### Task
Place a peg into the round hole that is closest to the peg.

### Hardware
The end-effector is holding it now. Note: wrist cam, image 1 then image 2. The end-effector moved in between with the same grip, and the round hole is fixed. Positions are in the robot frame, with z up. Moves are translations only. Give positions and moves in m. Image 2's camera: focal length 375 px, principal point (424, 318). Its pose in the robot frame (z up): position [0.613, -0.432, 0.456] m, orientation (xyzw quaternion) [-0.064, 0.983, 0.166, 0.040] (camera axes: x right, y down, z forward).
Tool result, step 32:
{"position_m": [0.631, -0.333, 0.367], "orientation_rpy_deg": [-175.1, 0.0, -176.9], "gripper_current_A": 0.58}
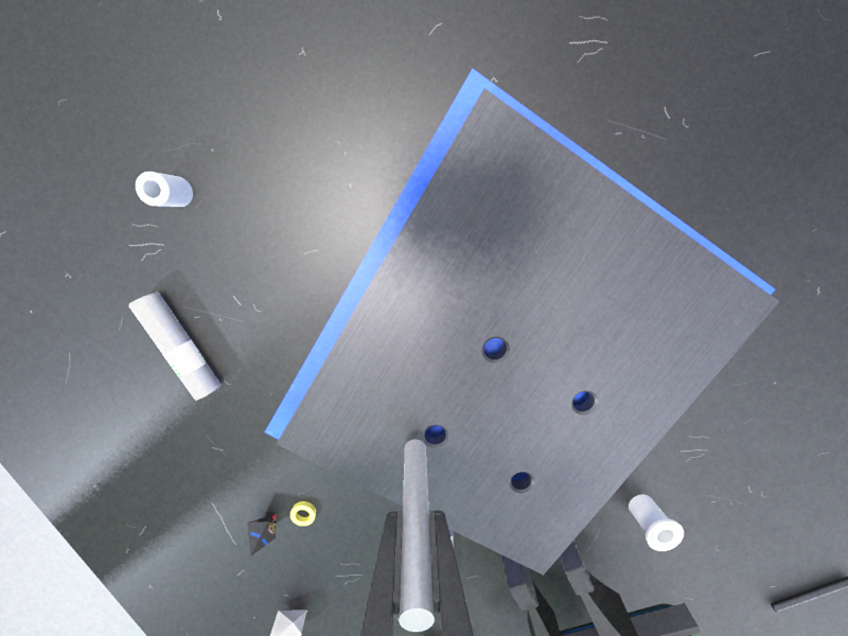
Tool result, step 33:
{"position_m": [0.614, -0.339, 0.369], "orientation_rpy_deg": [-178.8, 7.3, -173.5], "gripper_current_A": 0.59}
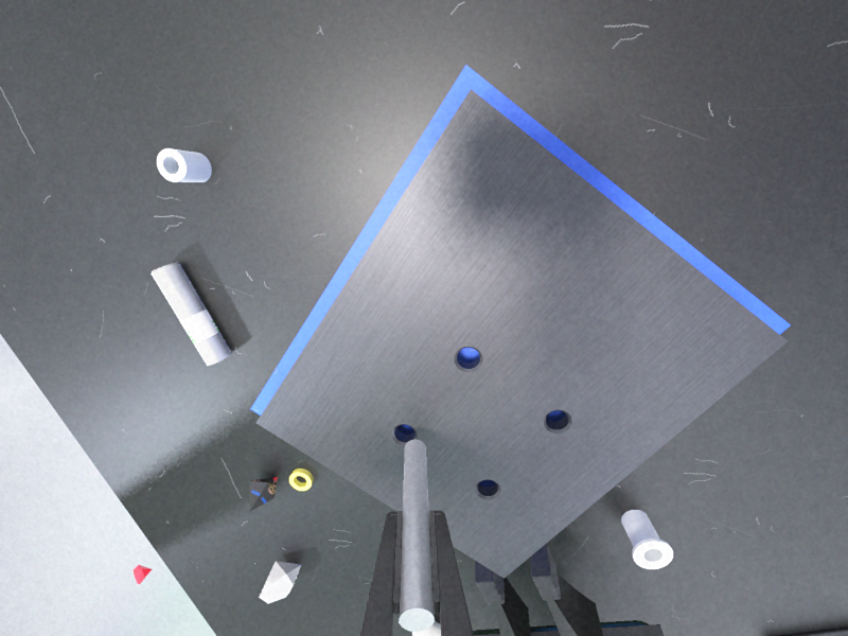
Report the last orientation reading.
[-178.8, 7.3, -173.5]

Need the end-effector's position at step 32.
[0.631, -0.333, 0.367]
